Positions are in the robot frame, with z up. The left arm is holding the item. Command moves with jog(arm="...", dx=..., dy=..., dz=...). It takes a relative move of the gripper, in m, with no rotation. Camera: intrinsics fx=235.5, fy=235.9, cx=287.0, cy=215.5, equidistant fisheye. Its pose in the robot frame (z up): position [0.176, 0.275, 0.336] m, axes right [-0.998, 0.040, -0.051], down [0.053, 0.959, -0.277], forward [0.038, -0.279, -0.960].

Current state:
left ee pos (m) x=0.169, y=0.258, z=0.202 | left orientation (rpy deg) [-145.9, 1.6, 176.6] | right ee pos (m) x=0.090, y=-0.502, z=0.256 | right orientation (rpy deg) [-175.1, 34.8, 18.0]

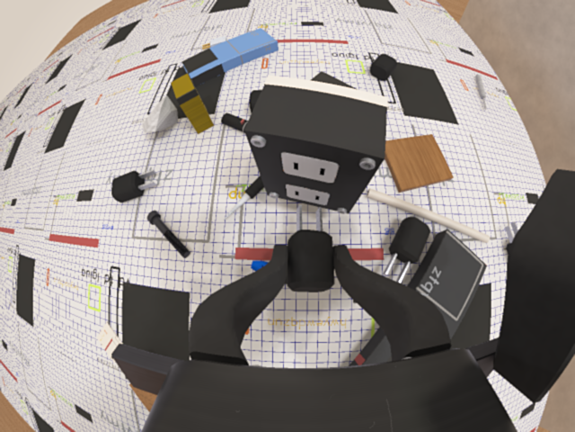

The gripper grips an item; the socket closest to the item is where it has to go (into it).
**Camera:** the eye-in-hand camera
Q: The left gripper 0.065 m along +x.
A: jog(arm="left", dx=0.065, dy=0.000, dz=0.000)

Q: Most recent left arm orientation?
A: [-145.9, 1.6, 176.6]
